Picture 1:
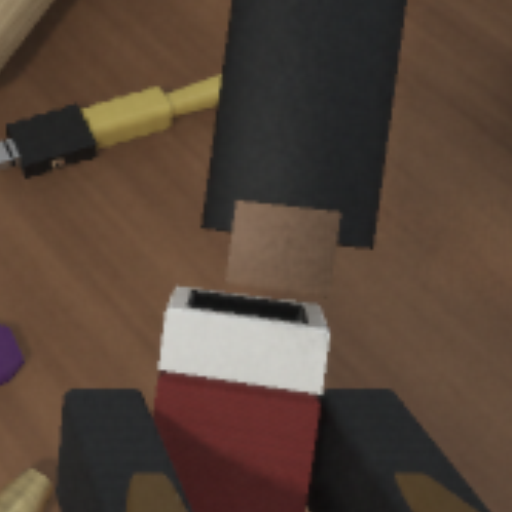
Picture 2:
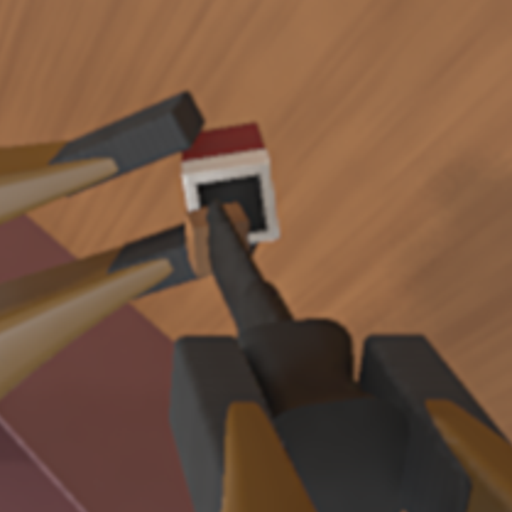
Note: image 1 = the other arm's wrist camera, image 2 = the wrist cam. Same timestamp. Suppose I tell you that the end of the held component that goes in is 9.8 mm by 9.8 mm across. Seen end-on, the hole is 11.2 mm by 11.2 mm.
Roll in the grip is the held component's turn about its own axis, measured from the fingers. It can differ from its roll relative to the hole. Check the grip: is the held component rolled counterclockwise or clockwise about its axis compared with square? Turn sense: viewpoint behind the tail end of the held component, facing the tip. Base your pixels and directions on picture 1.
counterclockwise

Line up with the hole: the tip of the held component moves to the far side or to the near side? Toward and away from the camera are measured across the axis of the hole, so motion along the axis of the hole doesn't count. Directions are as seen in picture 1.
far side

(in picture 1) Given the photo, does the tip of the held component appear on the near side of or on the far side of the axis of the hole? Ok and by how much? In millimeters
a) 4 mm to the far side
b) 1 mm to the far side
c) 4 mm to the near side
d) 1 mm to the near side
c

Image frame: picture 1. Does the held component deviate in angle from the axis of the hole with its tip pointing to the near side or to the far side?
near side

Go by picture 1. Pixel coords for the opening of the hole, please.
(246, 305)

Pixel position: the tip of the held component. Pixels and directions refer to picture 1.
(277, 291)

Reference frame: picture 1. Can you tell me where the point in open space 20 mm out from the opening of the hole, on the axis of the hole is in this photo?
(271, 118)

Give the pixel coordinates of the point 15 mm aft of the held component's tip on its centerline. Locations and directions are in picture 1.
(297, 147)

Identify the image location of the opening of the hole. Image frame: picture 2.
(231, 207)

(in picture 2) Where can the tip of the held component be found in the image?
(212, 229)

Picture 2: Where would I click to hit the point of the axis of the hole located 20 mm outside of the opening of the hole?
(241, 255)

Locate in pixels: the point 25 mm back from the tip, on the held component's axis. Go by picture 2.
(243, 292)

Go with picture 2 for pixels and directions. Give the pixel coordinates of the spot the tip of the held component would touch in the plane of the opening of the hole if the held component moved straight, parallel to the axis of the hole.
(211, 224)

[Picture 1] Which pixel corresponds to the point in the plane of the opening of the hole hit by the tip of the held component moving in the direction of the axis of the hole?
(274, 316)

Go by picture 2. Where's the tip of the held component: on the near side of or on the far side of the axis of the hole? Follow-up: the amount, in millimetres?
3 mm to the far side

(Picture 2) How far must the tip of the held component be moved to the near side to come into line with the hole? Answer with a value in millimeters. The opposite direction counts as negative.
3
